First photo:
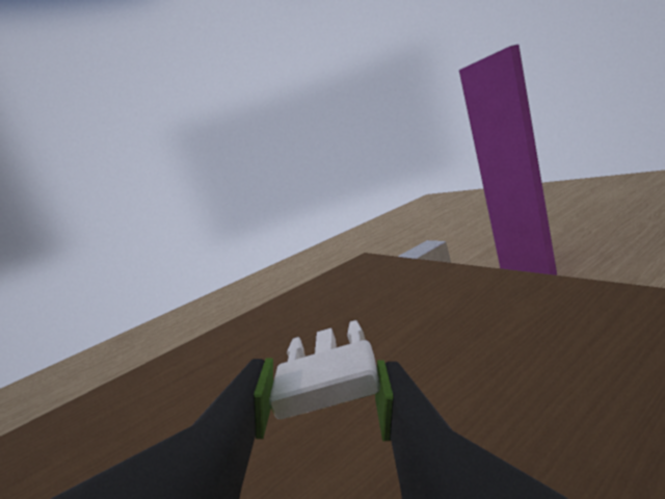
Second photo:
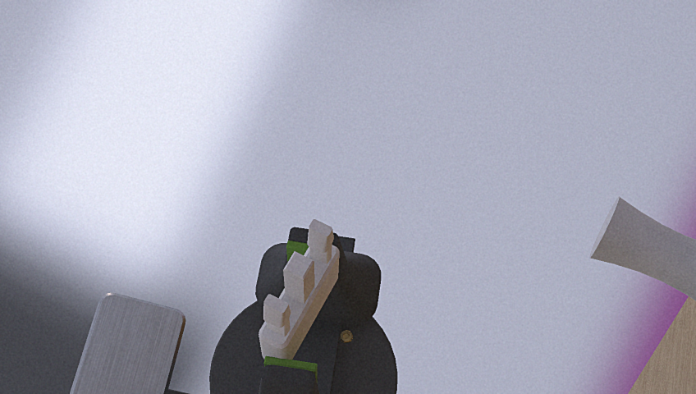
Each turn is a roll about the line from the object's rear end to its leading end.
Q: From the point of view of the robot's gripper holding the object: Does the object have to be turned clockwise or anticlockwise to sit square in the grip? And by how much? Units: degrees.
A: clockwise, 18.9°
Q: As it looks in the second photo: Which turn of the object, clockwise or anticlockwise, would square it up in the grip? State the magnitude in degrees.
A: anticlockwise, 18.9°
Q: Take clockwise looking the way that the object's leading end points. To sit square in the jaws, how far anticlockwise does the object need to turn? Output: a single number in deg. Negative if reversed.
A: -18.9
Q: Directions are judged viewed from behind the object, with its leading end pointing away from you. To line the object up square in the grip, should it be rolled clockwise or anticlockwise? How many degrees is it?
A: clockwise, 18.9°
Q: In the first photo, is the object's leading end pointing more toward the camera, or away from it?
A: away
